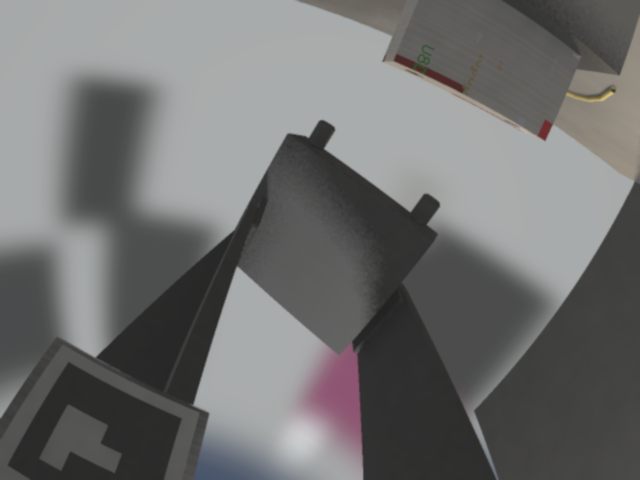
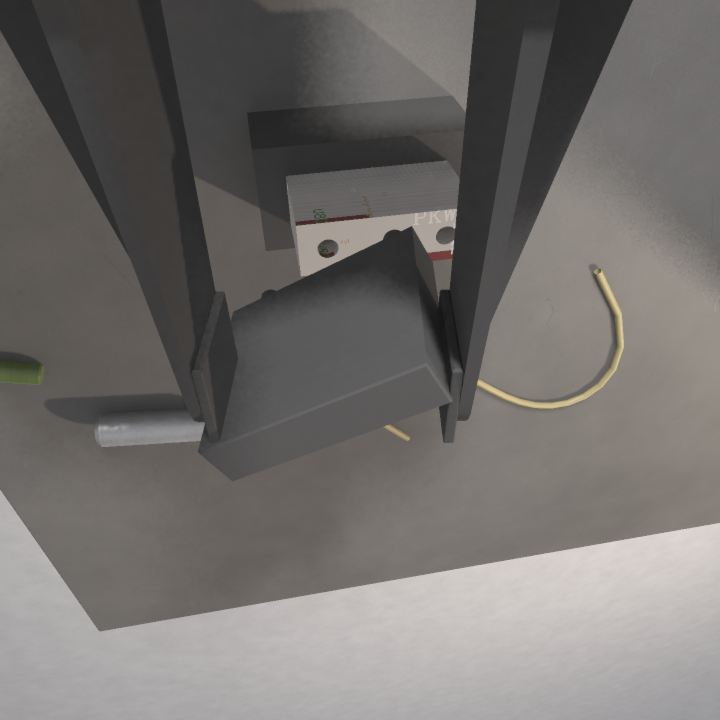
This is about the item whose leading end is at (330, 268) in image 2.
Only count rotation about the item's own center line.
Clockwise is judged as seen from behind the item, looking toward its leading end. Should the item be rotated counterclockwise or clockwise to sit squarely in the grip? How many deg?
29 degrees clockwise
